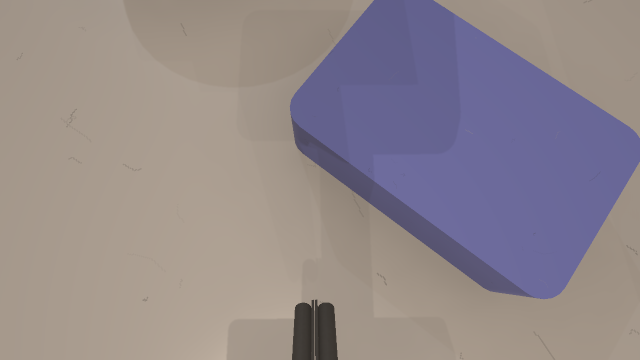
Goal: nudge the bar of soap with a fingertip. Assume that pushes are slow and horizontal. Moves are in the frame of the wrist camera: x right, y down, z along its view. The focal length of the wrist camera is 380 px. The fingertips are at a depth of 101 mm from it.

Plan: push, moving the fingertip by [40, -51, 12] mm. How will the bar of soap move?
It slides along with almost no turn.

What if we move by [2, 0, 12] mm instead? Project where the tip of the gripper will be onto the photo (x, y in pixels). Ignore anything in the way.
[321, 314]

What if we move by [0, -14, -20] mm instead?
[313, 304]
